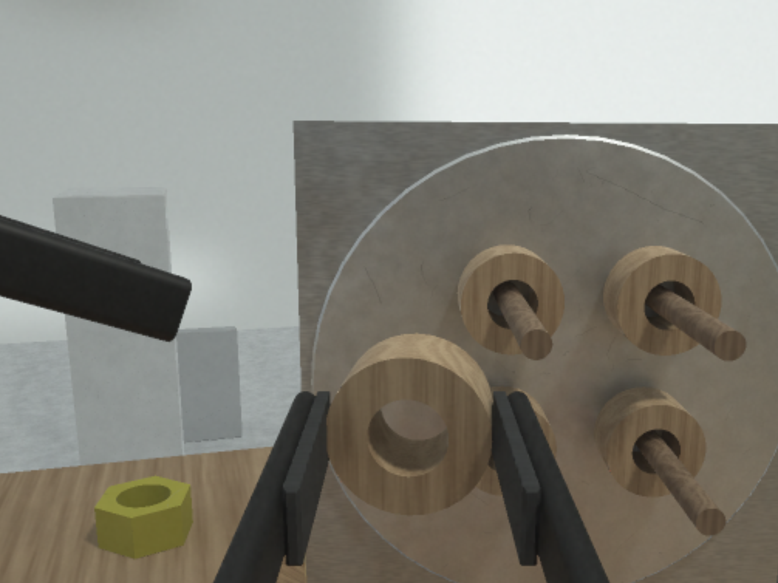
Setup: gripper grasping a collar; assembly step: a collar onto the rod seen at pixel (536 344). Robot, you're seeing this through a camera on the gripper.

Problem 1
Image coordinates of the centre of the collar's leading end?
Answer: (417, 405)

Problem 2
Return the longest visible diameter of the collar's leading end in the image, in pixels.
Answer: 150

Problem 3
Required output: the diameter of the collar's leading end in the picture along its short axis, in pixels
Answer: 140

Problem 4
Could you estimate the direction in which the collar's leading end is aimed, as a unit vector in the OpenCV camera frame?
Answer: [0.10, -0.25, 0.96]

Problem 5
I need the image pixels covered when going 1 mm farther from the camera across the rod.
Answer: 5.0

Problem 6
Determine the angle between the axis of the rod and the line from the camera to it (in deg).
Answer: 17.5

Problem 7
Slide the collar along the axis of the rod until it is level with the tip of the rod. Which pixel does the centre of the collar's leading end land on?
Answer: (416, 365)

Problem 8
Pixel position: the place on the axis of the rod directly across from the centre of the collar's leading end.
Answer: (558, 382)

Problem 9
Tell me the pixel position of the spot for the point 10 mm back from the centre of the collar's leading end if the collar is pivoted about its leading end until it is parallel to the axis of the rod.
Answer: (417, 427)

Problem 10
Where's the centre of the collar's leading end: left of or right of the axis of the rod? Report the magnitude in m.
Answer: 0.0232 m left

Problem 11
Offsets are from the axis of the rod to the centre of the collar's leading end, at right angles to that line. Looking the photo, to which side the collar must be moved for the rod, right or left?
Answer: Right

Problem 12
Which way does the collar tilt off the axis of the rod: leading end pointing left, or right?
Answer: Right

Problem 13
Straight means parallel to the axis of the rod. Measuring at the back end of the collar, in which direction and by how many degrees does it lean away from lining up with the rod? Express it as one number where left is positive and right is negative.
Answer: +5.7°

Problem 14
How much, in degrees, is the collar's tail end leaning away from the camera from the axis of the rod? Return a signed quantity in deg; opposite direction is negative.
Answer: -1.8
